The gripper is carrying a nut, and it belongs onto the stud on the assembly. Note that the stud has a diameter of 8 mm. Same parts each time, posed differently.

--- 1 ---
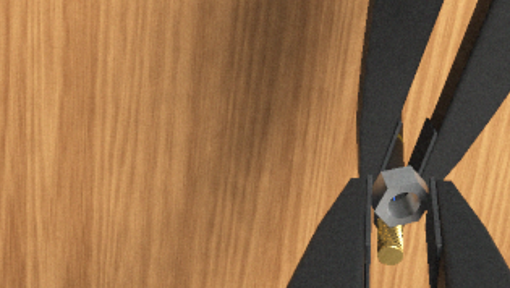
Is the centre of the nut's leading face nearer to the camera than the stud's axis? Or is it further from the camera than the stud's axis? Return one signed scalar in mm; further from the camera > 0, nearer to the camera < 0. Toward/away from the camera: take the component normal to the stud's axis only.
-33.4
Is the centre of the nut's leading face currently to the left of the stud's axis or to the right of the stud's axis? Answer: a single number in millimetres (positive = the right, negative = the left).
1.9
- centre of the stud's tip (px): [390, 256]
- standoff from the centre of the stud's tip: 11.8 mm

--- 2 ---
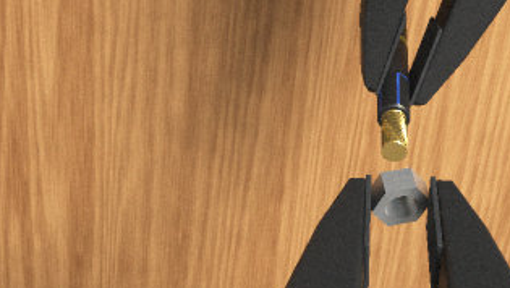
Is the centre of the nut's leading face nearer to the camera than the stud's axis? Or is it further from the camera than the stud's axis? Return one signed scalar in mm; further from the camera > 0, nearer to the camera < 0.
-12.8
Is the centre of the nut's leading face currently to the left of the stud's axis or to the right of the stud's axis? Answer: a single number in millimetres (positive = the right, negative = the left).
0.4
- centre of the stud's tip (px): [394, 152]
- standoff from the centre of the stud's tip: 30.5 mm

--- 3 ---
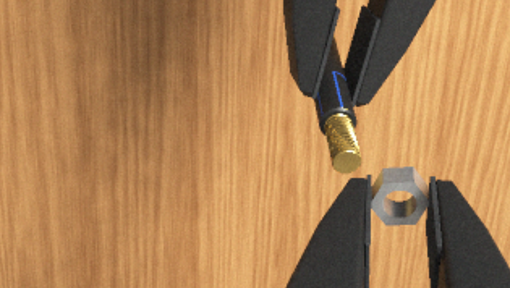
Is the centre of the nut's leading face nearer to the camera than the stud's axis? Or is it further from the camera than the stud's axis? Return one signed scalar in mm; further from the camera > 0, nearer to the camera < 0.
2.6
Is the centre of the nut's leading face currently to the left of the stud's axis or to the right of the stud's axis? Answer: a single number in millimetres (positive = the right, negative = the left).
11.1
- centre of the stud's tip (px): [347, 163]
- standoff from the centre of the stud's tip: 11.4 mm

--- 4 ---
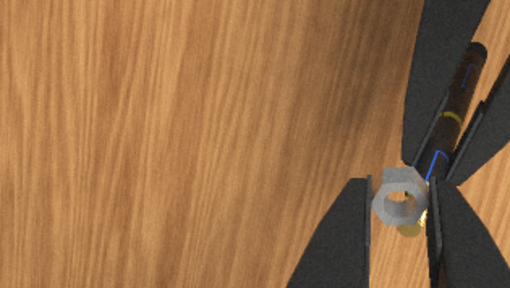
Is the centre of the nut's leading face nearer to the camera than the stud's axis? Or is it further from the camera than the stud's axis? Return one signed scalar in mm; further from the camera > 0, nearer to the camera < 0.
-24.6
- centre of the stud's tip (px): [408, 227]
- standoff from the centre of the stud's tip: 16.6 mm

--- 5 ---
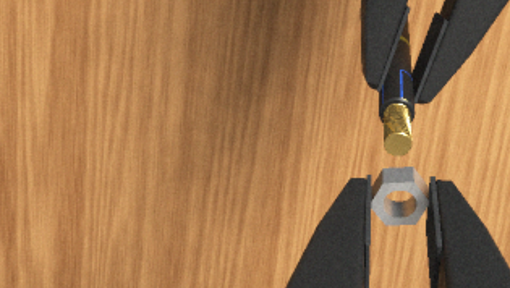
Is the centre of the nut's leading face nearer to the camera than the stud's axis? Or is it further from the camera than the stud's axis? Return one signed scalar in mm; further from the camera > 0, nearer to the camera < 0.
0.0
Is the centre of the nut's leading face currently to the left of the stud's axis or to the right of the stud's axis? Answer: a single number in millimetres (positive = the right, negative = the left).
0.0
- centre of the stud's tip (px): [397, 144]
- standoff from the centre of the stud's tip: 20.2 mm
